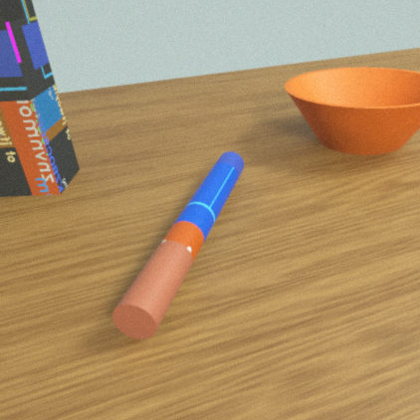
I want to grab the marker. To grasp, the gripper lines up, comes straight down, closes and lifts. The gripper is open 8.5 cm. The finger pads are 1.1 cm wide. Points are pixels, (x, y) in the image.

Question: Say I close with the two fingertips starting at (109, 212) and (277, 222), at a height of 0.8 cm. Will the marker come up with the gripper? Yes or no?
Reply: Yes
